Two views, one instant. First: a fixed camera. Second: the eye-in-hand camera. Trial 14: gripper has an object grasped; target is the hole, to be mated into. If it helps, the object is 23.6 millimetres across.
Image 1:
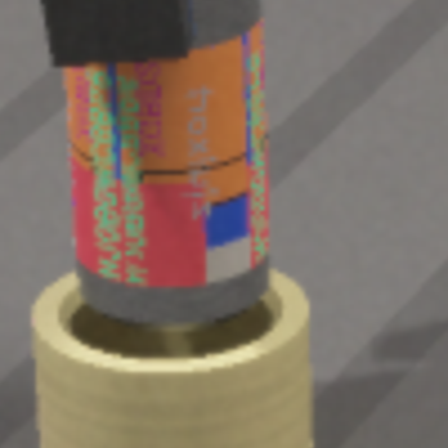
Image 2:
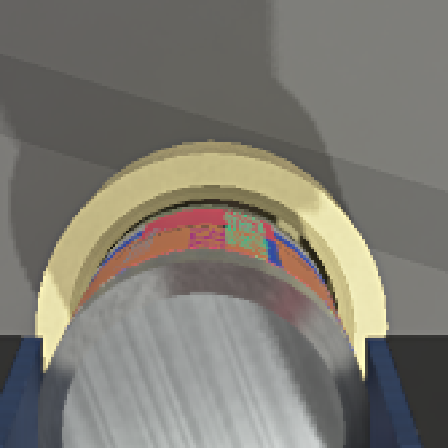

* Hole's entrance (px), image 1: [170, 310]
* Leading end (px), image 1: [175, 297]
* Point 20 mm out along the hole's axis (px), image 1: [163, 161]
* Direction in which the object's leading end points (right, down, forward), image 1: [-0.01, 0.86, 0.51]
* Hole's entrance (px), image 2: [211, 328]
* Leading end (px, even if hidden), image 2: [208, 325]
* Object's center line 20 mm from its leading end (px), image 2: [206, 363]
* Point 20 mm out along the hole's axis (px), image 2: [210, 366]
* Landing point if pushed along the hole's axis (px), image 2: [208, 322]
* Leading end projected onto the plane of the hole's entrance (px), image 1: [175, 309]
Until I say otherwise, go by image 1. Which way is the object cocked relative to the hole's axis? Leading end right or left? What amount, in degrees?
0°
